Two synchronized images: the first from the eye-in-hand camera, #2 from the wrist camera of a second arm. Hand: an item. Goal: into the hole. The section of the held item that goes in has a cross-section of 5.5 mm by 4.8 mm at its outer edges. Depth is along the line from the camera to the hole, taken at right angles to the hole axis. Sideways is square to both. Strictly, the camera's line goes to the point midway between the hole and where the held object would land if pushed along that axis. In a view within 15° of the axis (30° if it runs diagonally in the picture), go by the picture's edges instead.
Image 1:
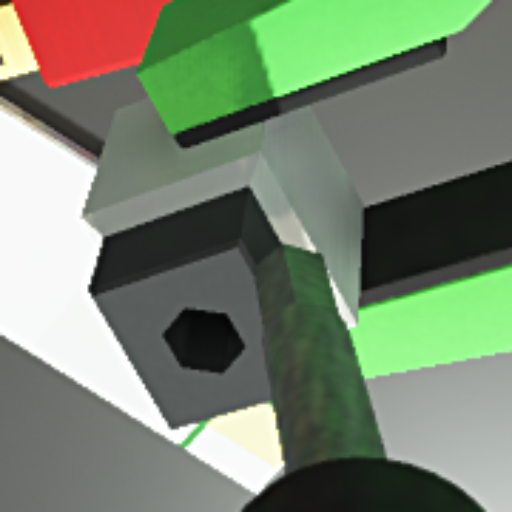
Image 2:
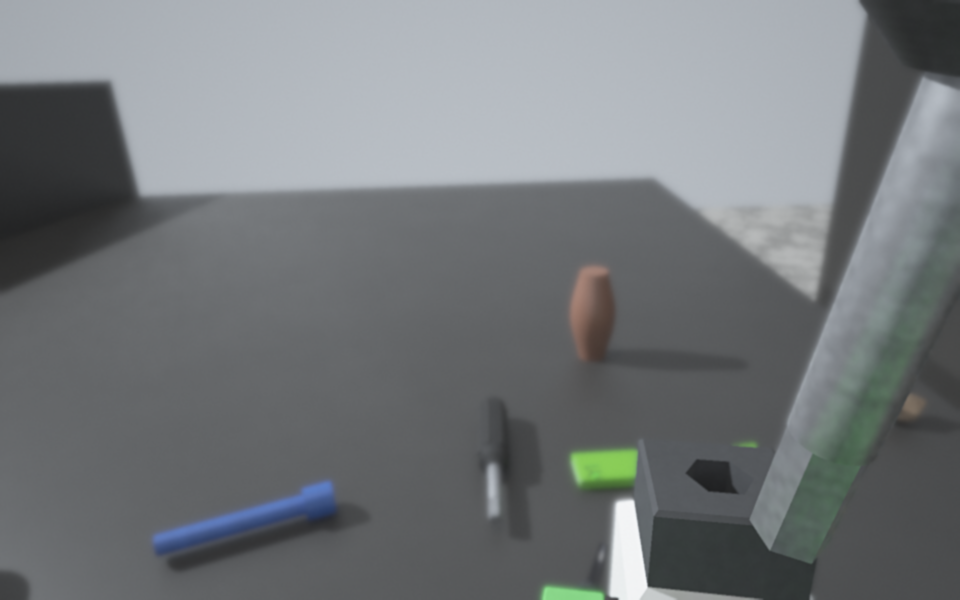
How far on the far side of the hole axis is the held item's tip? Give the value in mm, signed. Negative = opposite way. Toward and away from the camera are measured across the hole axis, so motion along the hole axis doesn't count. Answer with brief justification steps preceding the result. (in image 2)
Image 2: tip at (787, 534), hole at (719, 476)
Image 1: tip at (291, 277), hole at (203, 341)
Let g be the gap along the axis, d the offset away from image 2's camera, and s the offset to the right in image 2
s ≈ 5.5 mm
In image 2 it looks -3.1 mm out along the axis: 0.85 g + 0.52 d - 0.03 s = -3.1
In image 1 it looks 5.0 mm across the axis (right is positive): -0.96 d - 0.28 s = 5.0
Solving: g = 0.7 mm, d = -6.8 mm
Answer: -6.8
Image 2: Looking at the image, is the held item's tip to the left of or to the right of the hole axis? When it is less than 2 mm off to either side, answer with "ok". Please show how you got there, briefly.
Tip at (787, 534), hole at (719, 476)
Gap along the axis ≈ 0.7 mm
Pushed straight in, it lands at (785, 542)
Its miss has a component of 75.6 px right
Scale that way ≈ 13.62 px/mm
Offset = 75.6 / 13.62 = 5.6 mm
Answer: right
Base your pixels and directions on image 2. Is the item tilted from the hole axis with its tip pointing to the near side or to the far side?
far side
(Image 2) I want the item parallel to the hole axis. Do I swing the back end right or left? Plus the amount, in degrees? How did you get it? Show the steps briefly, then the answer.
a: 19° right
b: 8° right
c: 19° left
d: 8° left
Tip at (787, 534)
20 mm back along its center line: (889, 308)
If it were straight, that would be at (832, 280)
The difference has a component of 54.9 px right
At about 19.06 px/mm, that's 54.9 / 19.06 = 2.9 mm
Its back end leans asin(2.9 / 20) = 8° that way, so its tip points left
Answer: d
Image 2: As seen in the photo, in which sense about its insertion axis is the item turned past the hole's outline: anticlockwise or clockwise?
clockwise
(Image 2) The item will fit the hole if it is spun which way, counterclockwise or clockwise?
counterclockwise
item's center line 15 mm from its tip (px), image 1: (315, 381)
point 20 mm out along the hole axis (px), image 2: (747, 260)
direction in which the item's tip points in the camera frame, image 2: [-0.03, 0.87, 0.50]
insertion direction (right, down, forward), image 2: [0.01, 0.95, 0.30]
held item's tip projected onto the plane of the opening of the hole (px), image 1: (292, 272)
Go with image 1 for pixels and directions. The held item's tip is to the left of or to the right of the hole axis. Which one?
right
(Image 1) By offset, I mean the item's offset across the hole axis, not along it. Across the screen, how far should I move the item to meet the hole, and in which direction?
5.2 mm to the left
